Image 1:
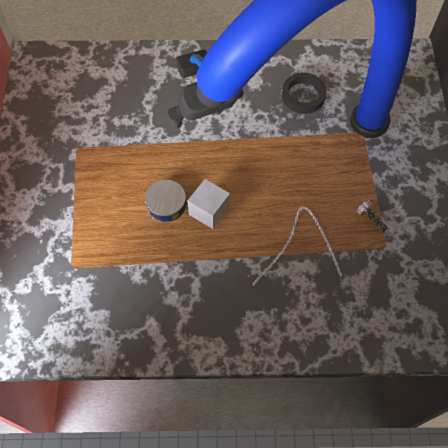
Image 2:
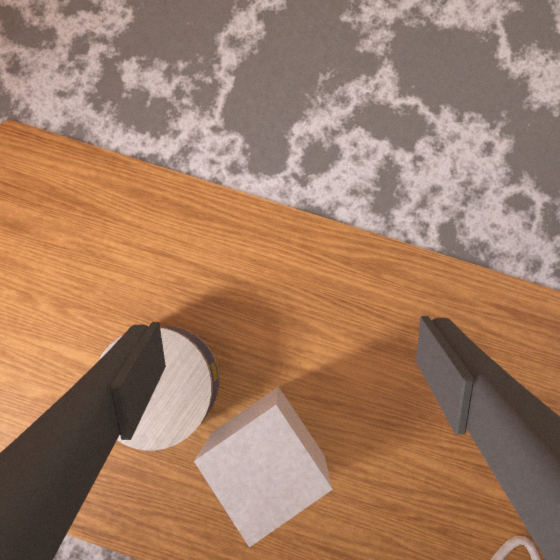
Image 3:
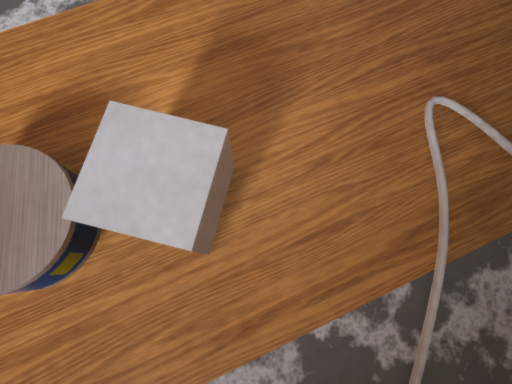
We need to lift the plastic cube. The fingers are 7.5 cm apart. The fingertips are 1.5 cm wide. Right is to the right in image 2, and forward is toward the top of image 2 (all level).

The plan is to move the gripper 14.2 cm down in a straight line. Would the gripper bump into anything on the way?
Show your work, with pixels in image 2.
Path of the gripper's tip: [289, 341] to [289, 324]
Height above the table: 20.8 cm to 6.6 cm
Nothing is in the way.
Answer: No.
